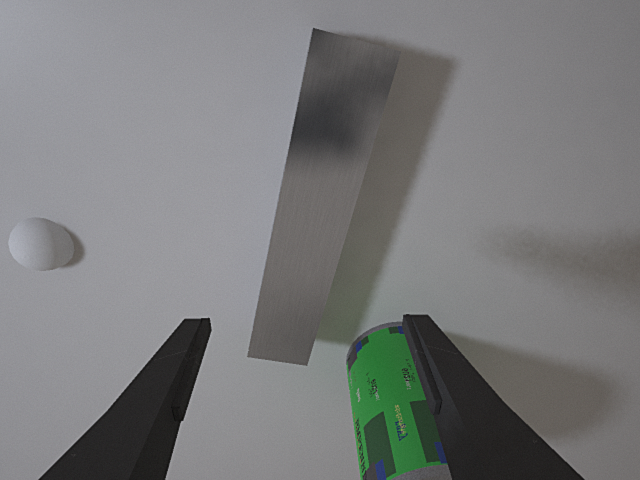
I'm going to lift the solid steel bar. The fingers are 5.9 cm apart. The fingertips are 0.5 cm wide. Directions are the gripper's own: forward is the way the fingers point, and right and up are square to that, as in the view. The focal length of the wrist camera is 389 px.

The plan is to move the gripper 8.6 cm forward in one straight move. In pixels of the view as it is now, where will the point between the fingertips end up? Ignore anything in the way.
(306, 210)

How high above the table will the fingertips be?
3.7 cm

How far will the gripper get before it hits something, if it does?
All the way

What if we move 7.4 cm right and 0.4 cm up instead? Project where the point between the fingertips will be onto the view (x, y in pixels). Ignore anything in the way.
(545, 306)

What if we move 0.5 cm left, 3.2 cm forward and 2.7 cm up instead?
(290, 201)
